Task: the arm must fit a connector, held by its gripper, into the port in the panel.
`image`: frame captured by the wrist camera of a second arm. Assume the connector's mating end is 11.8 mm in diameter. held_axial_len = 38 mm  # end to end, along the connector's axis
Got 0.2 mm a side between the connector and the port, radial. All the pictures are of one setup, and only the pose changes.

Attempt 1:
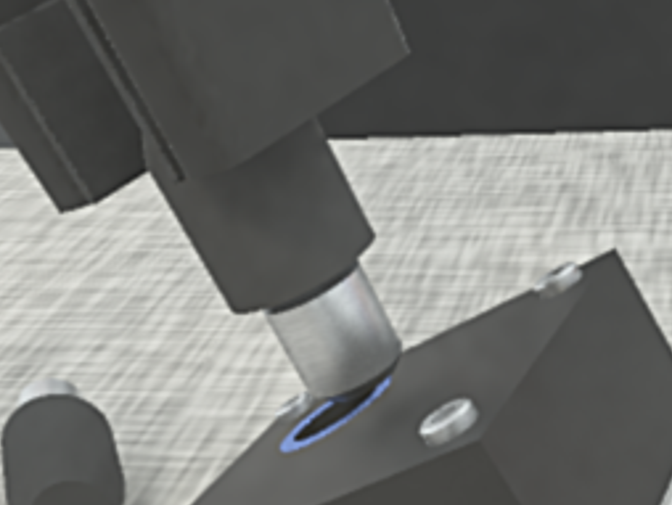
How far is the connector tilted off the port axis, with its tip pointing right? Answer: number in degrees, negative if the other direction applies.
-5
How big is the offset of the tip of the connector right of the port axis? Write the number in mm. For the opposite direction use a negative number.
4.6
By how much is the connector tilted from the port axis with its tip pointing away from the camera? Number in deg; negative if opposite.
8
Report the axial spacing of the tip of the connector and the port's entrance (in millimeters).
2.9 mm

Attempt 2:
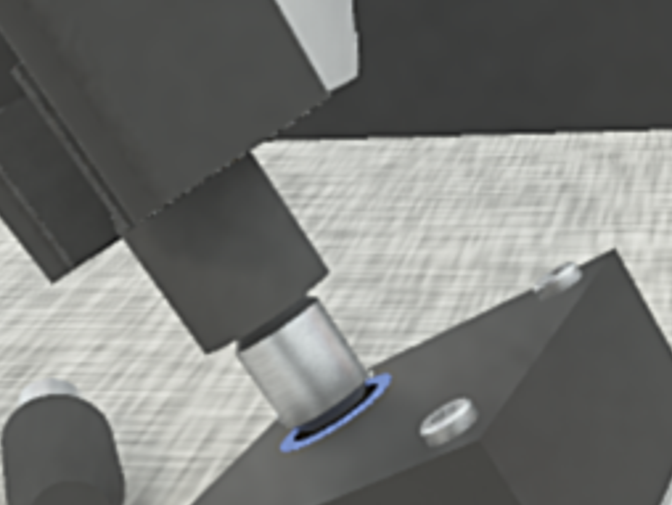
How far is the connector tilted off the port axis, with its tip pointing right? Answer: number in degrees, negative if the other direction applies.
0
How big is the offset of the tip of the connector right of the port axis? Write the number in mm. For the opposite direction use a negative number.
0.0
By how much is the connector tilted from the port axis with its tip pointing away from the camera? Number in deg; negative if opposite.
0
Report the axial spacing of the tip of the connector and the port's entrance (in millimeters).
0.1 mm
